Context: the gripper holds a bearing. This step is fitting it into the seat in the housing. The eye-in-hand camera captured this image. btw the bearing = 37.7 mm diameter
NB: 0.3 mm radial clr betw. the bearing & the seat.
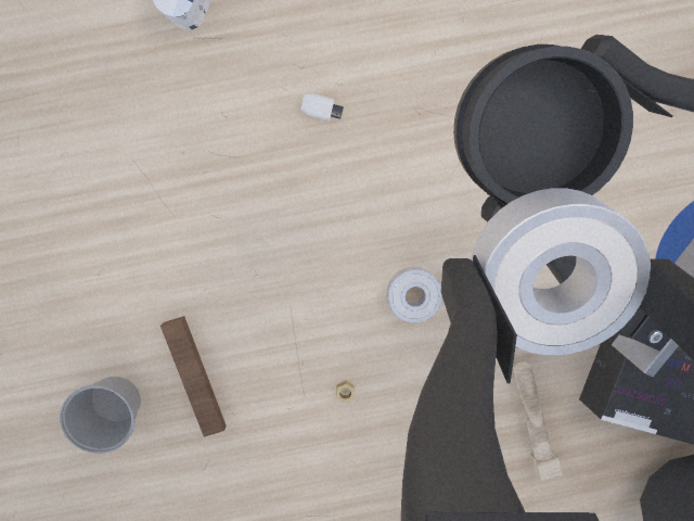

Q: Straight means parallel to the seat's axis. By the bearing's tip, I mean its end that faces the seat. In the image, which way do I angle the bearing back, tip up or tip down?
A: Tip down
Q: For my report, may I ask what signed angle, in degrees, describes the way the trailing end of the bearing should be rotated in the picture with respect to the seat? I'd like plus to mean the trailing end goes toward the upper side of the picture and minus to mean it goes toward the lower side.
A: +5°
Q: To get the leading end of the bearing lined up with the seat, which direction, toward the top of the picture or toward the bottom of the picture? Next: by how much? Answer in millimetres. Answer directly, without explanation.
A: 29 mm up
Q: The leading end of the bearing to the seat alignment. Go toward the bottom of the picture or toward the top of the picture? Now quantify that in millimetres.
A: 29 mm up
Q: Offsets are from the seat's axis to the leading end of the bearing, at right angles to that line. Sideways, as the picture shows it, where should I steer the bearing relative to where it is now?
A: Further right
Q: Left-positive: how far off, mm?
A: 5 mm
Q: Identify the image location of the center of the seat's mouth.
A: [550, 132]
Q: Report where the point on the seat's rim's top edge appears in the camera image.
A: [559, 58]
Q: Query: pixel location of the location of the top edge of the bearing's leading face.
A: [558, 188]
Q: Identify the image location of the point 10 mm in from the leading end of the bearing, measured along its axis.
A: [561, 280]
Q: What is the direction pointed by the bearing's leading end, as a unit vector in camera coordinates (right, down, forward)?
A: [0.00, -0.41, 0.91]
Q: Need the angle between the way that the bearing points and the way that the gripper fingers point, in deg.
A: 0
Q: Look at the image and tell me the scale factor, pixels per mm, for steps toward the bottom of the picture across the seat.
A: 3.8
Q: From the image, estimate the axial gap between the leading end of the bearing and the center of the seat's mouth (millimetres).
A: 27
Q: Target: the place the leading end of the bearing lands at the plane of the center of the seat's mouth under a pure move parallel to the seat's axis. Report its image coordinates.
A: [520, 234]
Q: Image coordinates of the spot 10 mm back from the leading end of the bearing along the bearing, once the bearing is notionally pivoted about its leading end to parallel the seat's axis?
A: [559, 276]
